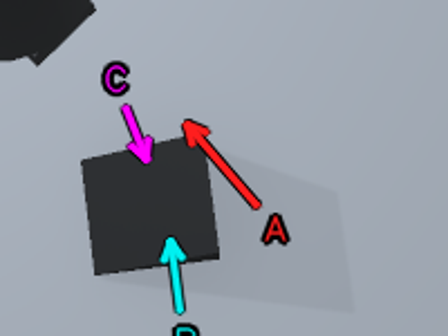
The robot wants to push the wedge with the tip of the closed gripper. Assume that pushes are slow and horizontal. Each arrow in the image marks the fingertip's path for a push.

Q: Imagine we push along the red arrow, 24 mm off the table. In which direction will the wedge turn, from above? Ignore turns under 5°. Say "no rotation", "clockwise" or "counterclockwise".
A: counterclockwise
